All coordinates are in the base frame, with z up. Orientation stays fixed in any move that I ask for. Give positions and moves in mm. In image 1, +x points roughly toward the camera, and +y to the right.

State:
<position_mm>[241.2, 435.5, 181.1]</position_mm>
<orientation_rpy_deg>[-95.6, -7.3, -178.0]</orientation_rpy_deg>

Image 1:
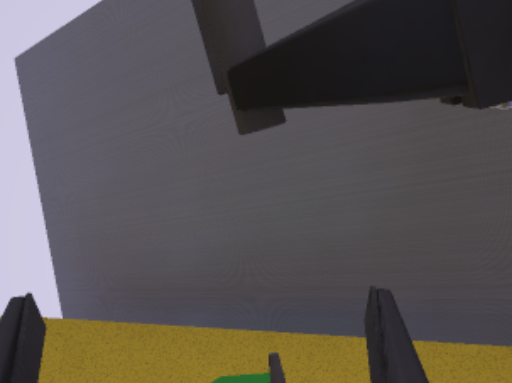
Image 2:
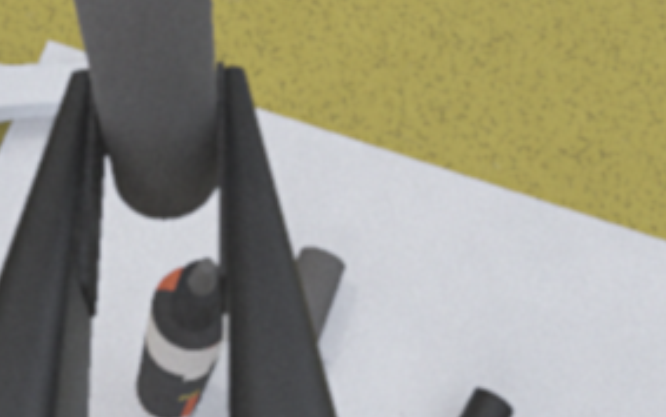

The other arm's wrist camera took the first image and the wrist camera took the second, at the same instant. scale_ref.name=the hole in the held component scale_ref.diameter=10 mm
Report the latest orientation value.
[-95.6, -7.3, -178.0]
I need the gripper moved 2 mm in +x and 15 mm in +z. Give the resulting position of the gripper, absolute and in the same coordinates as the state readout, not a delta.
[243.2, 435.5, 196.1]
